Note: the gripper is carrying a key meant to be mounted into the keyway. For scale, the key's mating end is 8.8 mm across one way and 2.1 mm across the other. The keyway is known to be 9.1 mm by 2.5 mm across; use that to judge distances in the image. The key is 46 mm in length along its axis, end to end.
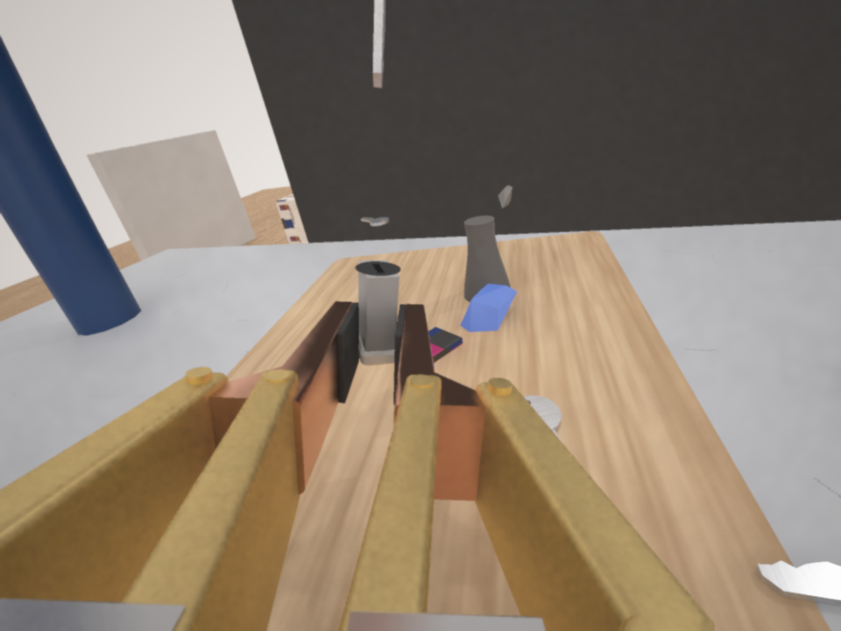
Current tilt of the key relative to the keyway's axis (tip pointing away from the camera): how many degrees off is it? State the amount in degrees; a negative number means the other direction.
0
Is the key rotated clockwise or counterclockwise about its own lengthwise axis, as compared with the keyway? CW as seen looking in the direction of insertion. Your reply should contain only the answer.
Clockwise
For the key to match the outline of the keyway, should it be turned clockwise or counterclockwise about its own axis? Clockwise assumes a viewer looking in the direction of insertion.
Counterclockwise
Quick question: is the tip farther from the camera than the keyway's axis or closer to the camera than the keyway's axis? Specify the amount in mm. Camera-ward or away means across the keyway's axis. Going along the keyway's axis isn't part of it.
Closer, 2.1 mm
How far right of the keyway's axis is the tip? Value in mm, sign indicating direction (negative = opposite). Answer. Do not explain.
-1.6
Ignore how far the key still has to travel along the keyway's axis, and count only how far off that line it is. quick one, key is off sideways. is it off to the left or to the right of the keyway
to the left
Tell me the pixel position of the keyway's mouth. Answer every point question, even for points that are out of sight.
(378, 268)
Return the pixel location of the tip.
(378, 87)
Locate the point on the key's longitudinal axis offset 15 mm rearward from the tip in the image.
(379, 20)
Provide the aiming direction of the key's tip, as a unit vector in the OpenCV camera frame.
[-0.07, 0.91, 0.41]
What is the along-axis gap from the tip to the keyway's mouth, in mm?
51.5 mm
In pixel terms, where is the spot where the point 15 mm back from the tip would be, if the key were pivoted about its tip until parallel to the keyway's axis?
(379, 20)
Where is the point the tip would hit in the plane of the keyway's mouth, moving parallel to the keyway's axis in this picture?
(373, 270)
